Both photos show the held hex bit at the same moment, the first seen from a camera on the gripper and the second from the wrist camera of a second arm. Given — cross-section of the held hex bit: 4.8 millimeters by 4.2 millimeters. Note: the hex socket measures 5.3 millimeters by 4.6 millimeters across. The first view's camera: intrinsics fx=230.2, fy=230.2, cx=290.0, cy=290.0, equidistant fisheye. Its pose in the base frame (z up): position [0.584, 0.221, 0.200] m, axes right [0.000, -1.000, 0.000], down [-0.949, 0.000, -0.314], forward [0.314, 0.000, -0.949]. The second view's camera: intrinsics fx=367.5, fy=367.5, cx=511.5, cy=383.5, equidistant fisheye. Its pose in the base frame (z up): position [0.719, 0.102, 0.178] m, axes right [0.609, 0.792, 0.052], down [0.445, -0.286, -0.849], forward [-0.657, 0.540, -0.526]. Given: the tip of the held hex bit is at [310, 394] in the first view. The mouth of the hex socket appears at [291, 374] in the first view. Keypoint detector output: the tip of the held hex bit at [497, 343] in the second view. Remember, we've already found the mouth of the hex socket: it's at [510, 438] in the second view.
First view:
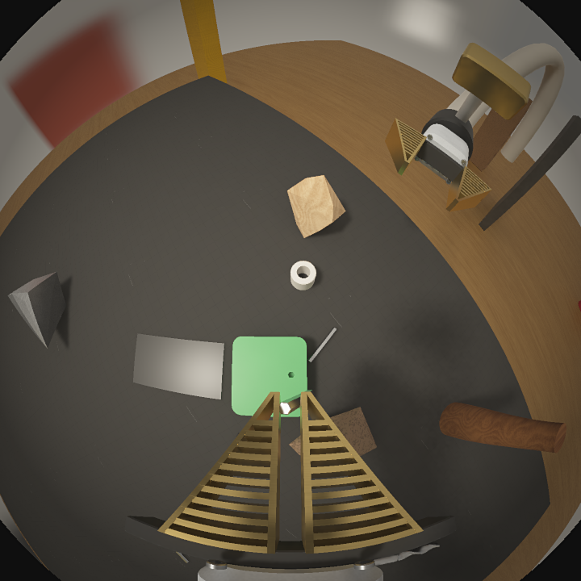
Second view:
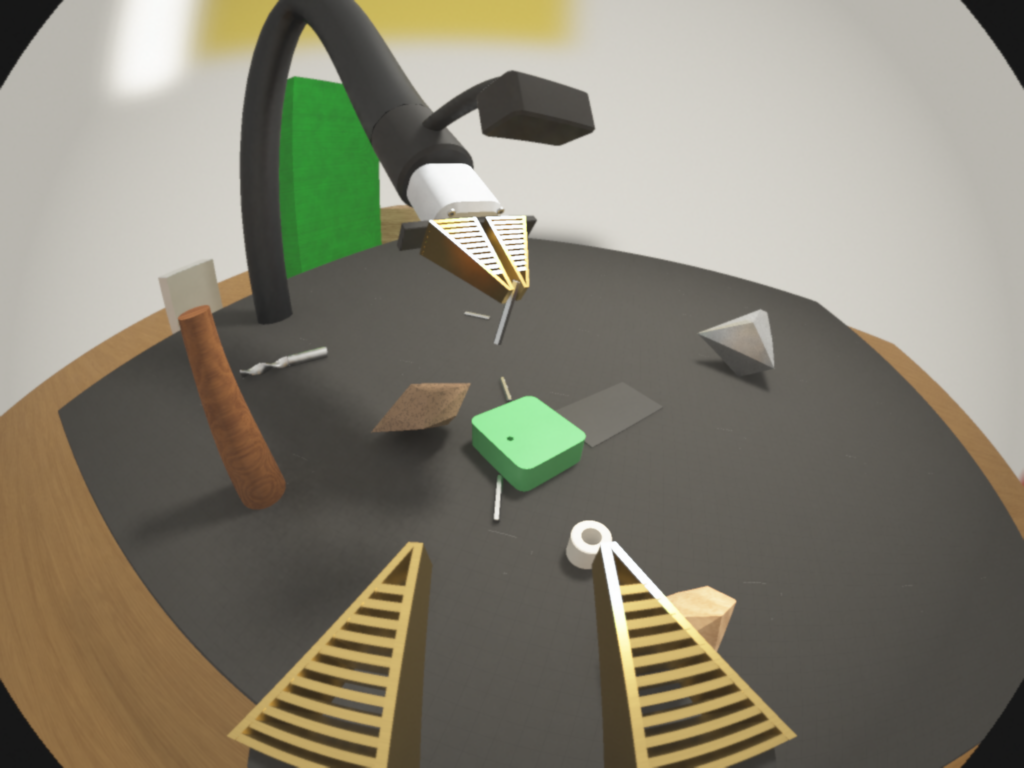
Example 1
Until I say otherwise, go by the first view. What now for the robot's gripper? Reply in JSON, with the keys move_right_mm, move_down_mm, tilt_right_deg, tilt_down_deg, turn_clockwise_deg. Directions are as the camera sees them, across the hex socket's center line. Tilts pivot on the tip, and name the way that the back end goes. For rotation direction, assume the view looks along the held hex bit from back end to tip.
{"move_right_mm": -8.7, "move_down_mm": -6.4, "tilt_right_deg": 18, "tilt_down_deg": 0, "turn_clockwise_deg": 0}
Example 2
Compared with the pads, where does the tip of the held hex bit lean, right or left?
right
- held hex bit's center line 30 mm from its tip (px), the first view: [290, 405]
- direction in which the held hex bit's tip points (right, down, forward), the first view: [0.31, 0.30, 0.90]
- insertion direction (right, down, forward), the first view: [0.00, 0.31, 0.95]
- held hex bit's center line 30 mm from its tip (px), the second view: [512, 292]
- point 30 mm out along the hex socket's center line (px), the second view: [512, 401]
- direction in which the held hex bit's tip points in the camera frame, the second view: [-0.29, 0.90, 0.33]
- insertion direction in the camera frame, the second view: [-0.05, 0.85, 0.53]
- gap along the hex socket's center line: 68.6 mm
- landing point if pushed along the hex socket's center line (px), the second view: [493, 438]
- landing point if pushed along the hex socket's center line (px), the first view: [302, 382]
